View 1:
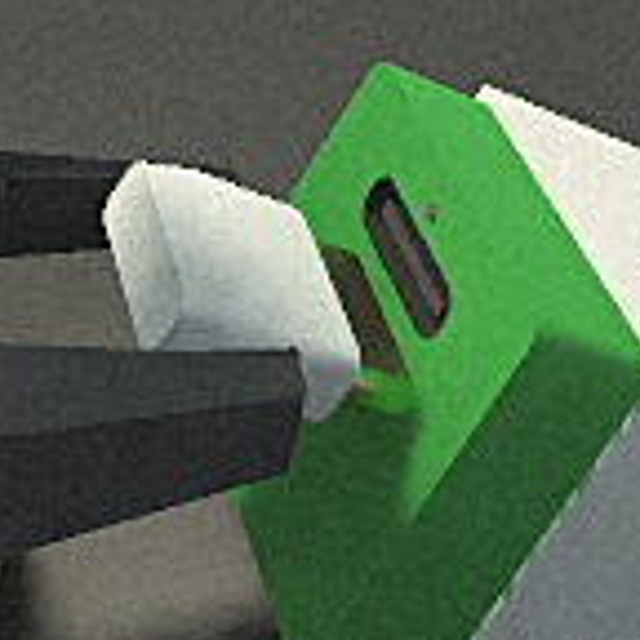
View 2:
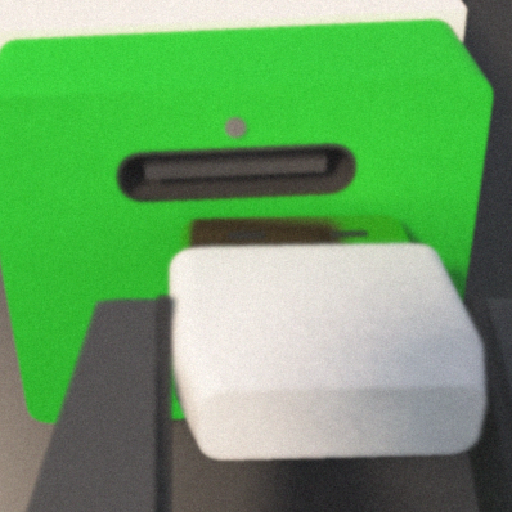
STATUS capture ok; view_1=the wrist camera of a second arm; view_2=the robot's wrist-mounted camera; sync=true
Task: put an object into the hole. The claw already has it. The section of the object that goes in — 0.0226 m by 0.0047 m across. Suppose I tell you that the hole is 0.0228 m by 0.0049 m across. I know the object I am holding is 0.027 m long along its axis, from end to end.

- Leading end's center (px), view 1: (373, 333)
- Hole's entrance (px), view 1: (404, 254)
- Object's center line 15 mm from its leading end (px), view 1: (248, 290)
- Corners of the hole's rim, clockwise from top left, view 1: (384, 172), (454, 303), (427, 343), (360, 210)
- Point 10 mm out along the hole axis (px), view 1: (322, 225)
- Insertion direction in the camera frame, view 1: [0.79, 0.37, 0.49]
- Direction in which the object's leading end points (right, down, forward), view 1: [0.76, 0.39, 0.52]
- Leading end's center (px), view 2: (291, 234)
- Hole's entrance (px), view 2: (236, 173)
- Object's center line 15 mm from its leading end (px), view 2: (315, 326)
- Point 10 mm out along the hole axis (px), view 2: (242, 230)
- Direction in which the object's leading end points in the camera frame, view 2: [-0.03, -0.51, 0.86]
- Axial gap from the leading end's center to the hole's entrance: 2 mm
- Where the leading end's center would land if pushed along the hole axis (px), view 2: (289, 225)
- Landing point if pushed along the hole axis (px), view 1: (386, 338)
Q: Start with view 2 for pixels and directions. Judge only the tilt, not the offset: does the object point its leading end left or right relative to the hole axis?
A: Left
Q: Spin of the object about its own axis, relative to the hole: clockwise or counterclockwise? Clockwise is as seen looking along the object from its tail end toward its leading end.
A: Clockwise
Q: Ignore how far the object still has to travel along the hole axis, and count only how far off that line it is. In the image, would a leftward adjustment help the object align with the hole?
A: Yes
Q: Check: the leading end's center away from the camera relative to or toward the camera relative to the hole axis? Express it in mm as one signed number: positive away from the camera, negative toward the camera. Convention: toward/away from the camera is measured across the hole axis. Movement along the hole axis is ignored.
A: 7
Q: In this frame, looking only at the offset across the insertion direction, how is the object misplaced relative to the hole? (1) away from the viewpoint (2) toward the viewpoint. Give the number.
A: 1
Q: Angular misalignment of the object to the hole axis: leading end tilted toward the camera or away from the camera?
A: Away
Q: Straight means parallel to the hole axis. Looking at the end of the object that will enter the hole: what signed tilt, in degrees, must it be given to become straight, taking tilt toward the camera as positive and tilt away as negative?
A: 2°
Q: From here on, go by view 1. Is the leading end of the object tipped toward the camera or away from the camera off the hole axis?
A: Away
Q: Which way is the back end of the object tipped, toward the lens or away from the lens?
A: Toward the lens
